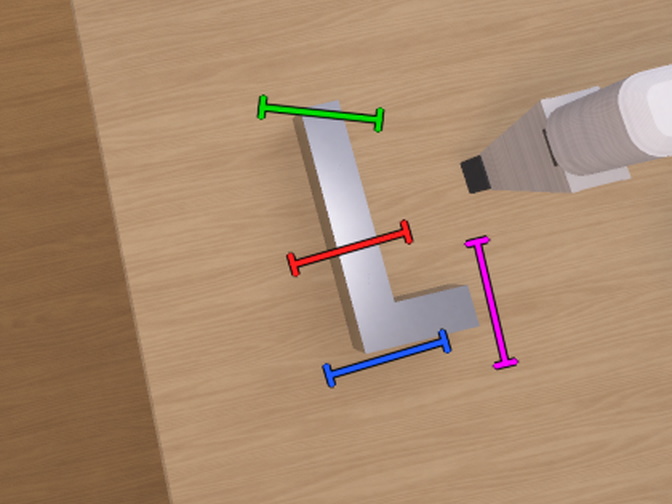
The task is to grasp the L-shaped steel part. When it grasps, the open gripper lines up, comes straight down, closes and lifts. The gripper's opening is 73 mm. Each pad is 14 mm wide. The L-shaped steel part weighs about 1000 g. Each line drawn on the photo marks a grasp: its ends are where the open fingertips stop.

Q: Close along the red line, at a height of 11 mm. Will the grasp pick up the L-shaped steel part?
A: Yes
